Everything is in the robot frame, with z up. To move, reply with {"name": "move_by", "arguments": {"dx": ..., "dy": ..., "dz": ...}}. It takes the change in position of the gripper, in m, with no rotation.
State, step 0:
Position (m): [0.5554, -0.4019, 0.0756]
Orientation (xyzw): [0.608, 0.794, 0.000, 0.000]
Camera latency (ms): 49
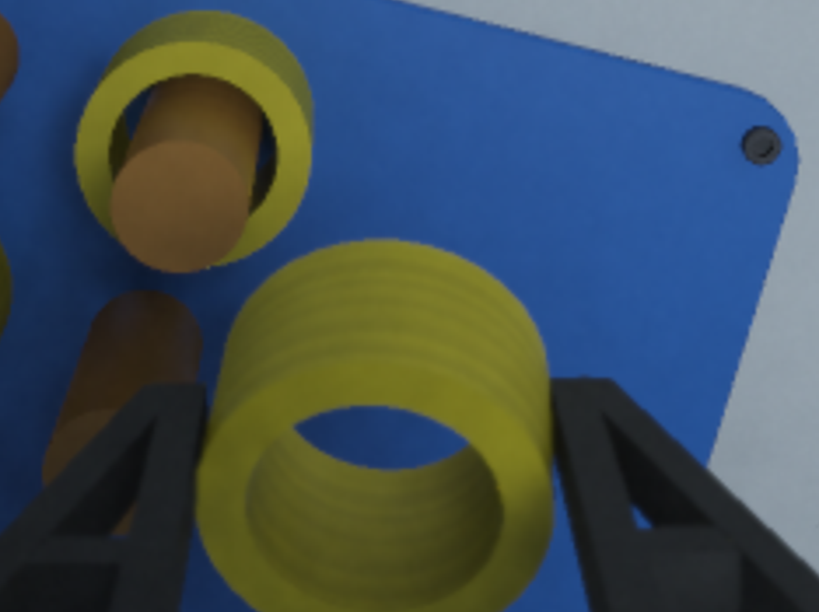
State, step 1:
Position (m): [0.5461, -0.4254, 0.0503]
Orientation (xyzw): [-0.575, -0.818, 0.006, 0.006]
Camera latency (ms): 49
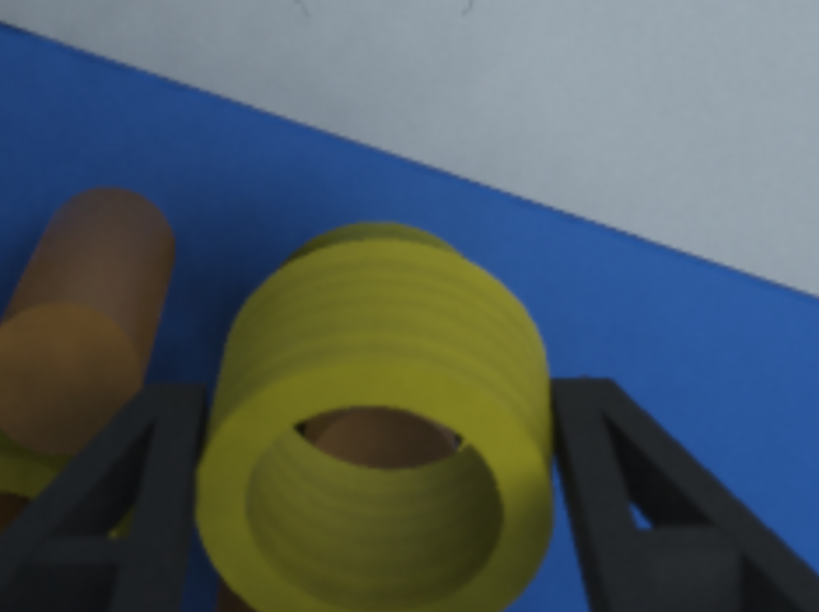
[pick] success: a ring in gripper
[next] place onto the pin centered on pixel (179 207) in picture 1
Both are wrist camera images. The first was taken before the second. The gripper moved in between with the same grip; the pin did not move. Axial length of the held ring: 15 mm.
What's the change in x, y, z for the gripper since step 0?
[-0.0093, -0.0235, -0.0253]
